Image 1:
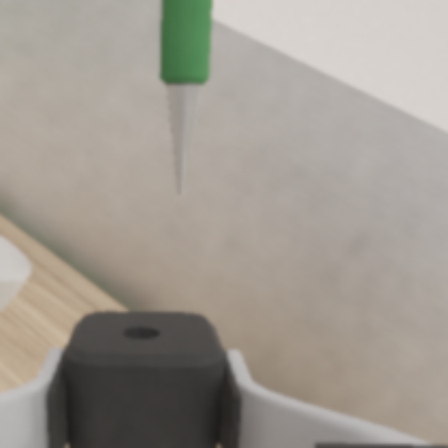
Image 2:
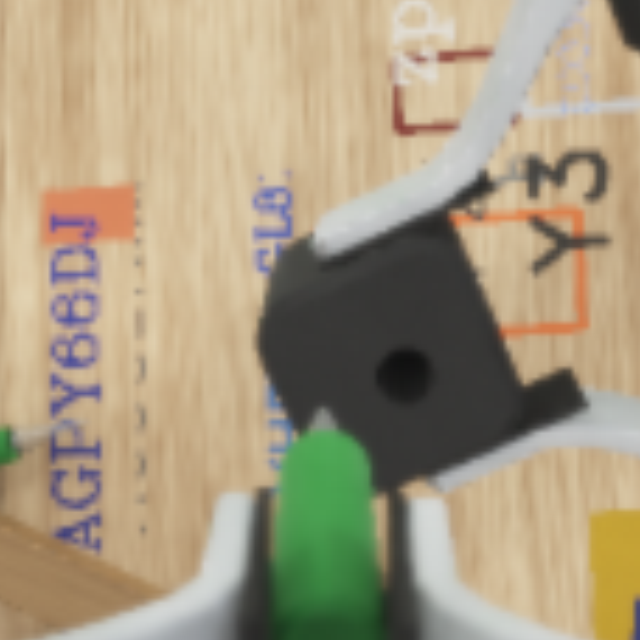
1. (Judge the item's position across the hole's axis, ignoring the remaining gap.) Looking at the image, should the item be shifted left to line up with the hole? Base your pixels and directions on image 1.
Yes

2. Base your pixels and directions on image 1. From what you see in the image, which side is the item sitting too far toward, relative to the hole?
The right

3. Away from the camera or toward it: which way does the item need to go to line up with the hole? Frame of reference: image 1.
toward

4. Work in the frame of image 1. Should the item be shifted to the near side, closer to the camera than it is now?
Yes

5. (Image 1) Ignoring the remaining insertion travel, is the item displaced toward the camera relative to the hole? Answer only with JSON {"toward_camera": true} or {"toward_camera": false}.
{"toward_camera": false}
